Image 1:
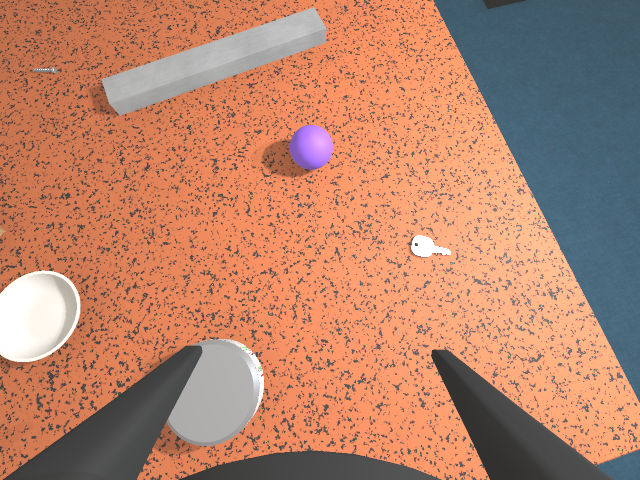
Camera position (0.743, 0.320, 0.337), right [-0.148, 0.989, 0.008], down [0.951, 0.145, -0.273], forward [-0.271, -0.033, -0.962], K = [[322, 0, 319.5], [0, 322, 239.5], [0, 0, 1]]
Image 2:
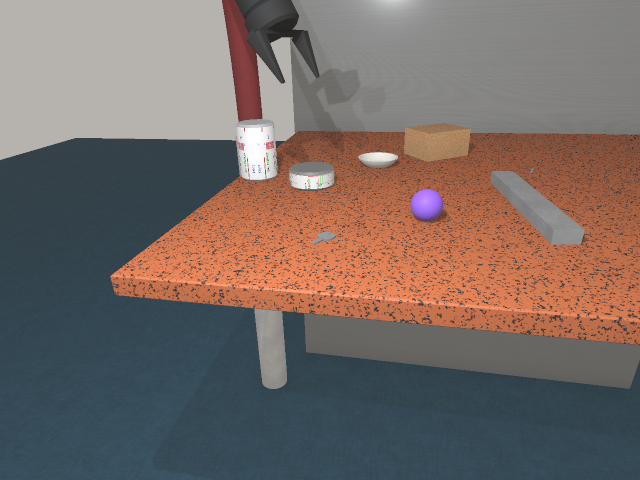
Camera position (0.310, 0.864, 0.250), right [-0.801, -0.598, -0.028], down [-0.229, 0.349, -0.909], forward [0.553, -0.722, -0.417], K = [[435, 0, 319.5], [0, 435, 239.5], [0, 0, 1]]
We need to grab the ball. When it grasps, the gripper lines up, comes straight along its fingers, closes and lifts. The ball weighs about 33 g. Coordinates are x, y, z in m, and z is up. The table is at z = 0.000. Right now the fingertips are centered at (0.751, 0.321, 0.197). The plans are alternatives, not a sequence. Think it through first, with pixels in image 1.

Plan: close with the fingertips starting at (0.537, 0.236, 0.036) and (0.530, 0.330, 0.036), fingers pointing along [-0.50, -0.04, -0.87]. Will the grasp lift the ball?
Open fingertips: (269, 122) and (355, 128)
Their height above the table: 0.036 m
Way in: clear.
The fingers overlap it by 0.010 m from their tips.
They meet a corner or a slope.
That's too steep for friction to hold.
Answer: No

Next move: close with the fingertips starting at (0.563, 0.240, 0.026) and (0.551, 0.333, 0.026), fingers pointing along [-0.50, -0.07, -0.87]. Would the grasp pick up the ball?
Open fingertips: (269, 149) and (355, 151)
Their height above the table: 0.026 m
Way in: clear.
The fingers overlap it by 0.018 m from their tips.
Width at the pads: 0.044 m
Once gripped, the pads press on it about 15° from head-on.
Weight: about 33 g
Center of mass: (311, 147)
The pads can hold that.
Answer: Yes

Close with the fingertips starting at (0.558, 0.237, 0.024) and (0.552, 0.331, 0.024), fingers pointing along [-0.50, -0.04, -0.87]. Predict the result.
Open fingertips: (268, 146) and (353, 152)
Their height above the table: 0.024 m
Way in: clear.
The fingers overlap it by 0.021 m from their tips.
Width at the pads: 0.046 m
Once gripped, the pads press on it about 15° from head-on.
Weight: about 33 g
Center of mass: (311, 147)
The pads can hold that.
Answer: It's held firmly, and lifts cleanly.
